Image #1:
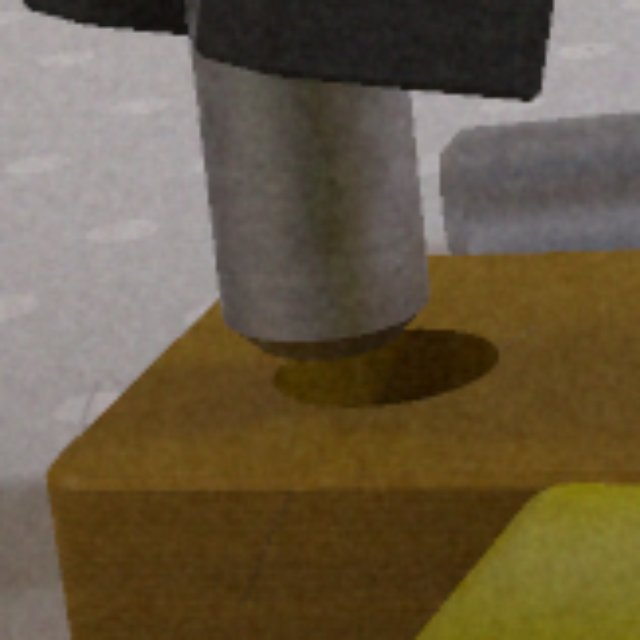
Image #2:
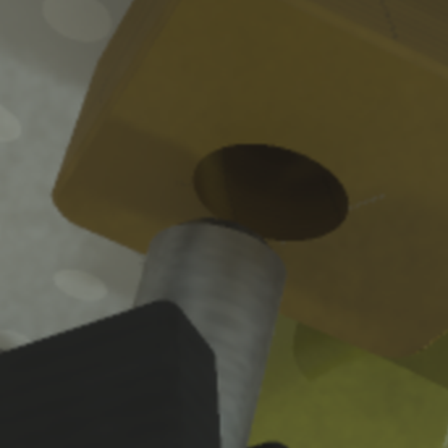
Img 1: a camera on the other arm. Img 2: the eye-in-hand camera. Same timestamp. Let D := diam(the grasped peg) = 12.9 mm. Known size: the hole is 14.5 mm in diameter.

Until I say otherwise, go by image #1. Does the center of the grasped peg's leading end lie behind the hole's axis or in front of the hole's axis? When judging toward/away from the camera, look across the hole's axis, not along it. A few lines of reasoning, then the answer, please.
Image #1: tip at [329, 334], hole at [386, 366]
Image #2: tip at [221, 245], hole at [270, 194]
Let g be the gap along the axis, d the offset away from image #1's camera, and s the offset to the right in image #1
s ≈ -3.2 mm
In image #1 it looks 2.4 mm out along the axis: 0.95 g + 0.32 d = 2.4
In image #2 it looks 5.6 mm out along the axis: 0.82 g - 0.57 d - 0.03 s = 5.6
Solving: g = 3.9 mm, d = -4.1 mm
Answer: in front

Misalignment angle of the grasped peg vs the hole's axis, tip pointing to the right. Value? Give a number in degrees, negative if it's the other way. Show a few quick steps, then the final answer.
Tip at [329, 334]
10 mm back along its center line: [313, 180]
If it were straight, that would be at [309, 179]
The difference has a component of 3.3 px to the right
At about 16.43 px/mm, that's 3.3 / 16.43 = 0.2 mm
Its tail end leans asin(0.2 / 10) = 1° that way, so its tip points to the left
Answer: -1

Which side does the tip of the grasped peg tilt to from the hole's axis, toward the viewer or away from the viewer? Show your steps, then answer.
Tip at [329, 334]
10 mm back along its center line: [313, 180]
If it were straight, that would be at [309, 179]
The difference has a component of 1.5 px toward the viewer
At about 4.27 px/mm, that's 1.5 / 4.27 = 0.4 mm
Its tail end leans asin(0.4 / 10) = 2° that way, so its tip points away from the viewer
Answer: away

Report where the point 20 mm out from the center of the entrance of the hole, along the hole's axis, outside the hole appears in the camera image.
[348, 61]

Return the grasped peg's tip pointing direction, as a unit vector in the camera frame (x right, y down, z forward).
[0.09, 0.96, 0.25]

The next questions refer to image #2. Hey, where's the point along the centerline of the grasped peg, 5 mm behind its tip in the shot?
[210, 291]

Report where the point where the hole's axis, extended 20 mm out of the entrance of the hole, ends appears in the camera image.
[218, 382]

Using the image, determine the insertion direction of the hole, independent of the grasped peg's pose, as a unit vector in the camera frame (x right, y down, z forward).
[0.27, -0.86, 0.43]

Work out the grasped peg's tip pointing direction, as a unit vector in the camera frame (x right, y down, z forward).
[0.25, -0.88, 0.40]

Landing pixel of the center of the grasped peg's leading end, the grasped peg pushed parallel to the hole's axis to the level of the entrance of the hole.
[231, 211]

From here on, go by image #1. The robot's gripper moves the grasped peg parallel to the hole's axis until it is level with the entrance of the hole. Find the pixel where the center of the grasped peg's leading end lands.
[337, 394]
